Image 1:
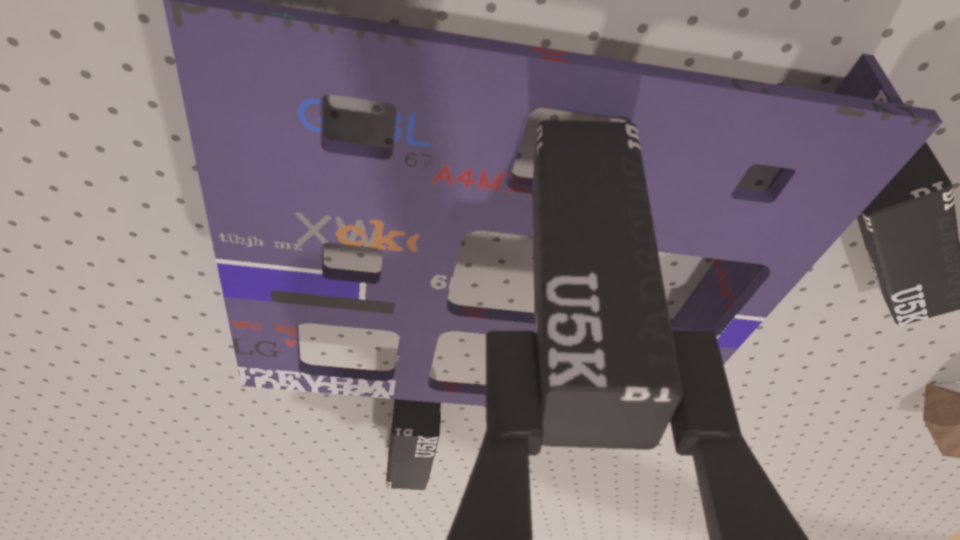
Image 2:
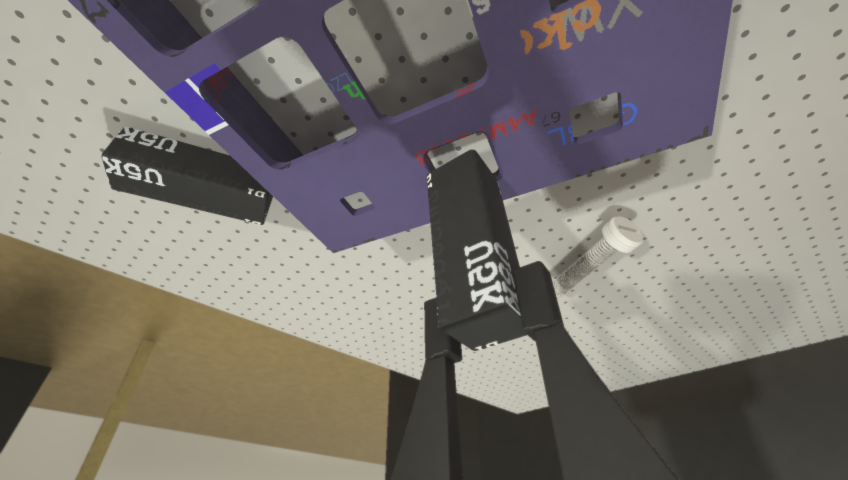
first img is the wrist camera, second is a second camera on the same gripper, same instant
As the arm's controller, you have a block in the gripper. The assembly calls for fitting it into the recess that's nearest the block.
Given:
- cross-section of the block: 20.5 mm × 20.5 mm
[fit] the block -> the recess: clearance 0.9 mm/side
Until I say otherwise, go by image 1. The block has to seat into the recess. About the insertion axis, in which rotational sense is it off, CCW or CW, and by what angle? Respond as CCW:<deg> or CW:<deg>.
CCW:10
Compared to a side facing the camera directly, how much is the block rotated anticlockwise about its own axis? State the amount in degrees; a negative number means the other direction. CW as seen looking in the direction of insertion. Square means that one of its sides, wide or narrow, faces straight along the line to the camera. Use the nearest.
-10
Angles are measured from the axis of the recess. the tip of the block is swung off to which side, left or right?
right
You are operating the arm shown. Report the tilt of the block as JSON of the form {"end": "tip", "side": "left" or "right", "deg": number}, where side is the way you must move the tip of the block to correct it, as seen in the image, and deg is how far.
{"end": "tip", "side": "left", "deg": 2}
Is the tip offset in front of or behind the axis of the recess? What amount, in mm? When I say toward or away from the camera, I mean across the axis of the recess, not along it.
In front, 2.0 mm
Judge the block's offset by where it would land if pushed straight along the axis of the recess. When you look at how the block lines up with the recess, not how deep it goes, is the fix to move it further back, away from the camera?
Yes
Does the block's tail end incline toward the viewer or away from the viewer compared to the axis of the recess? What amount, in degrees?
Toward, 1°
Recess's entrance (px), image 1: x=568, y=157
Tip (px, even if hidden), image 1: x=582, y=157
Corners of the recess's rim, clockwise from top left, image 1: x=531, y=110, x=634, y=125, x=601, y=198, x=508, y=187
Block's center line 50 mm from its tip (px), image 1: x=599, y=357
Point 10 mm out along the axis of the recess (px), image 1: x=572, y=189
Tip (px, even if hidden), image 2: x=462, y=178
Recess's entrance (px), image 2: x=464, y=166
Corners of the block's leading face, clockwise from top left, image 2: x=426, y=174, x=472, y=148, x=497, y=182, x=453, y=204
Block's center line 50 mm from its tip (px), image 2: x=481, y=292
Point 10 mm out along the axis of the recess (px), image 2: x=466, y=185
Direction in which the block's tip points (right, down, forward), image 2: [-0.04, -0.77, 0.63]
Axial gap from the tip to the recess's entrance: 2.8 mm
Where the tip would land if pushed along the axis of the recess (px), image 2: x=462, y=173
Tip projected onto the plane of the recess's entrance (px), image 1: x=580, y=148
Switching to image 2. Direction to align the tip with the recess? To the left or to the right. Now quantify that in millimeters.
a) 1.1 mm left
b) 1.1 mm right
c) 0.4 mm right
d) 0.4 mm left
b
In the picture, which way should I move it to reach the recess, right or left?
right
